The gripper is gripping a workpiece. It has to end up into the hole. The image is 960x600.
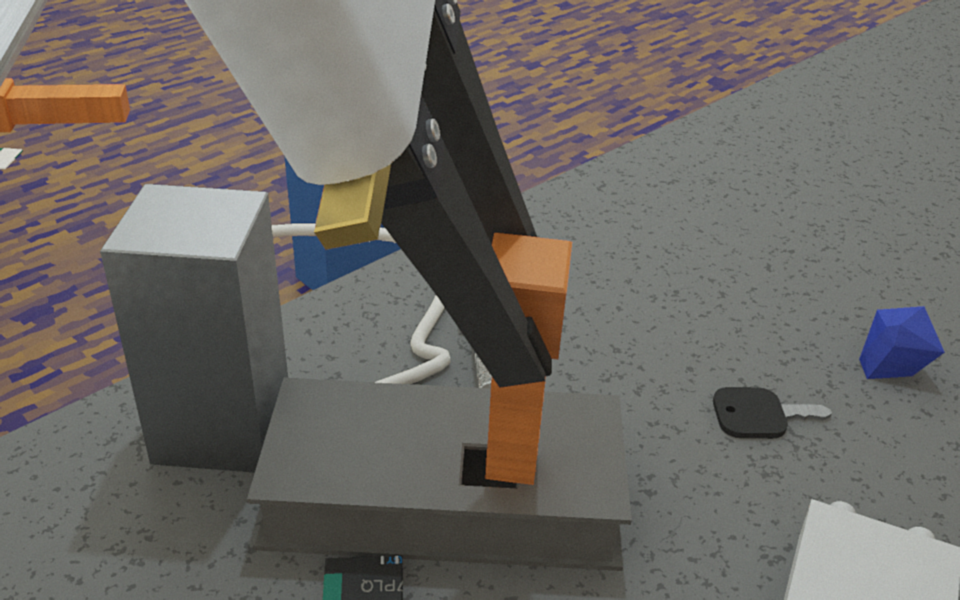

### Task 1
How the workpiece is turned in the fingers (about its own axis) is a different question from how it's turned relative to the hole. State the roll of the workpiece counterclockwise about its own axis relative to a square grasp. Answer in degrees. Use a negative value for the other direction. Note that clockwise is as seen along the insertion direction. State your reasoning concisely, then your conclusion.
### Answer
Across its leading end, its midline runs from (488, 459) to (535, 465)
Square in the fingers, that would run from (488, 461) to (536, 464)
So it's rolled about 5° clockwise
Answer: -5

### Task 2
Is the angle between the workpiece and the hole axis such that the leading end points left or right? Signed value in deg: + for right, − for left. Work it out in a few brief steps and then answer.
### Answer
Leading end at (512, 462)
50 mm back along its center line: (521, 358)
If it were straight, that would be at (520, 348)
The difference has a component of 1.0 px right
At about 3.28 px/mm, that's 1.0 / 3.28 = 0.3 mm
Its upper end leans asin(0.3 / 50) = 0° that way
Answer: 0

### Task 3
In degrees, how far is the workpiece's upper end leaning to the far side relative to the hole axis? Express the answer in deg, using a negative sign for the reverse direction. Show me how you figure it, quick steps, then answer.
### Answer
If it were straight, the workpiece would be seen about 44° from end-on
It's seen about 39° from end-on
Its upper end leans 44 - 39 = 5° to the near side, so its leading end points to the far side
Answer: -5

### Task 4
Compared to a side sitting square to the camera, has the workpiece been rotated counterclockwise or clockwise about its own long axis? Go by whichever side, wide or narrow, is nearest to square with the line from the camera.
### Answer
Clockwise

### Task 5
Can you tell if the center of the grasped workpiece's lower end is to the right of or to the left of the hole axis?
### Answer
Right

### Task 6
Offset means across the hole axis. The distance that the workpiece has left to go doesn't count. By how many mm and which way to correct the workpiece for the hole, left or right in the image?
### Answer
7.5 mm left

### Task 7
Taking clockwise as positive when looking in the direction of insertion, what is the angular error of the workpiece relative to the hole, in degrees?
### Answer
5°

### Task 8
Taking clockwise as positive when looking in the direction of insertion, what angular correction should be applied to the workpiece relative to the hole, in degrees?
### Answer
-5°

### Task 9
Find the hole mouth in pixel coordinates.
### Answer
(489, 465)

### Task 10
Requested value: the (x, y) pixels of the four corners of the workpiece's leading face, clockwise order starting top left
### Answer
(491, 441), (538, 447), (533, 484), (485, 478)

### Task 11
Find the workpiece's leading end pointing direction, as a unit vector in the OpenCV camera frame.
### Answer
[-0.03, 0.74, 0.67]

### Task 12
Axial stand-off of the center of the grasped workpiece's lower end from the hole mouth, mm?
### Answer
1.4 mm

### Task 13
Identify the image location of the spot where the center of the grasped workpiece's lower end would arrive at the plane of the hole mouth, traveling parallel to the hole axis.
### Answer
(512, 465)

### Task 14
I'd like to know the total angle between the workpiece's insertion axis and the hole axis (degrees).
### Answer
5 deg
